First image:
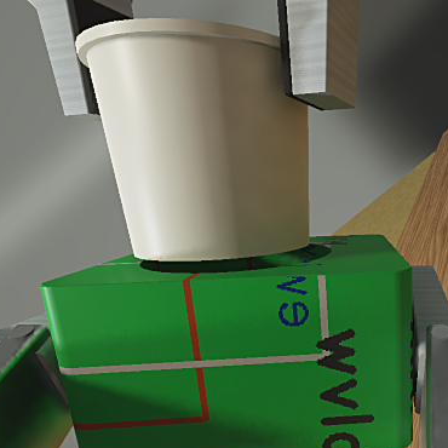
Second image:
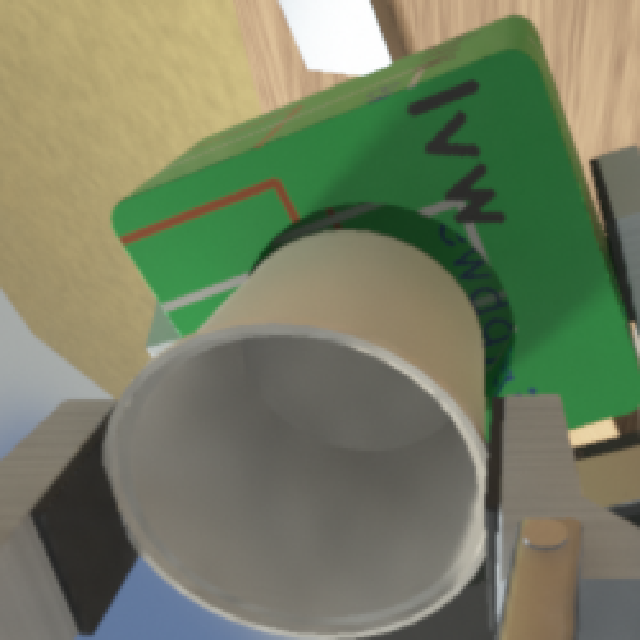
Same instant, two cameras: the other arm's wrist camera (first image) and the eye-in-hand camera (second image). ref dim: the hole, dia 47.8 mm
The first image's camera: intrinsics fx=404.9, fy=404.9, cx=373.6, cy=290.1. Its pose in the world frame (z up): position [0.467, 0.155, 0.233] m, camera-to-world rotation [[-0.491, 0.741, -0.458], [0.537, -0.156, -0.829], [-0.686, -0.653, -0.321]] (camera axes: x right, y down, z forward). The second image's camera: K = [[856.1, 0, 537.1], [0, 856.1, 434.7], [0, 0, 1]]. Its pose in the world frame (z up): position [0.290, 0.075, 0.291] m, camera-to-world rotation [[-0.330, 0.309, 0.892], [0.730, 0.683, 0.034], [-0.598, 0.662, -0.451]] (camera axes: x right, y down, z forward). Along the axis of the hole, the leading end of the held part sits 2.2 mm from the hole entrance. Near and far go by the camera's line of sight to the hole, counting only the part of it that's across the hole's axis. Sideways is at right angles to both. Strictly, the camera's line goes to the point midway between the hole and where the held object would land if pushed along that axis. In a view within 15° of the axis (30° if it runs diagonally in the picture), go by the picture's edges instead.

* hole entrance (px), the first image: [241, 254]
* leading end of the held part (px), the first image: [227, 246]
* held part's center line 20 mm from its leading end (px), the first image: [218, 167]
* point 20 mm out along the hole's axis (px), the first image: [233, 176]
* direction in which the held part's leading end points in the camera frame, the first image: [0.03, 0.97, 0.24]
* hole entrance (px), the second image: [379, 336]
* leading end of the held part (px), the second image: [360, 349]
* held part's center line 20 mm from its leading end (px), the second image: [338, 407]
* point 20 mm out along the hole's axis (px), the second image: [360, 393]
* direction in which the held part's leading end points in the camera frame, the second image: [-0.01, -0.53, 0.85]
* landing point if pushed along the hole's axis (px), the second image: [362, 344]
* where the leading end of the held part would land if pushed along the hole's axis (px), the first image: [228, 255]
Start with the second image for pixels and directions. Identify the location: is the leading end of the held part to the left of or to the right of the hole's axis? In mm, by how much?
left, 2.3 mm
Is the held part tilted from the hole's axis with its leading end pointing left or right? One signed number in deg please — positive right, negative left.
0
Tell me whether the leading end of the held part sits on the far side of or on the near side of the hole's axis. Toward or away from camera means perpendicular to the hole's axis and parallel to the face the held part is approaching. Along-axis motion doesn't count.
far side
